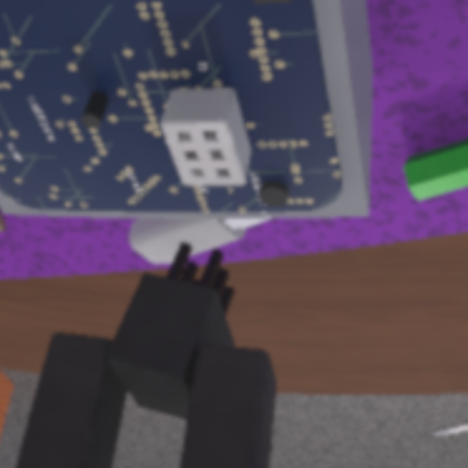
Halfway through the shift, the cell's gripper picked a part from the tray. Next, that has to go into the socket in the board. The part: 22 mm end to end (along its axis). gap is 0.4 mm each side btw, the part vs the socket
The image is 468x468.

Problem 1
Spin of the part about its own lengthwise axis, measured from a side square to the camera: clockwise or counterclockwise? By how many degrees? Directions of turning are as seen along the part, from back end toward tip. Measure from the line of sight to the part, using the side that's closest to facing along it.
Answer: Counterclockwise, 22 deg
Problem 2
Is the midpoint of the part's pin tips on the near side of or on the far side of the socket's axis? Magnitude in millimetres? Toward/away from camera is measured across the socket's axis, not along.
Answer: Near side, 9 mm
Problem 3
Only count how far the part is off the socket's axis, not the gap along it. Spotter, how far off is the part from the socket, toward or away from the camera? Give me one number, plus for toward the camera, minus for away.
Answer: +9 mm
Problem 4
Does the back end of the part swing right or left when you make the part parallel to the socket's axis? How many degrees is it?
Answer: Right, 11 deg
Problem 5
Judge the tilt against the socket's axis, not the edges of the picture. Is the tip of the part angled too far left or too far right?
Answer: Too far right
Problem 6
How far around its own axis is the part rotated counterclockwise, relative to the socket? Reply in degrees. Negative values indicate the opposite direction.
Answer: -3
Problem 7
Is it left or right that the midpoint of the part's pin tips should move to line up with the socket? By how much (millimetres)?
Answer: Left, 5 mm
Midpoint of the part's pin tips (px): (208, 267)
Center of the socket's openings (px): (203, 155)
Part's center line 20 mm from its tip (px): (162, 381)
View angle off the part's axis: 62 deg
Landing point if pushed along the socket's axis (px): (235, 128)
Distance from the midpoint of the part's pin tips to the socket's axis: 10 mm
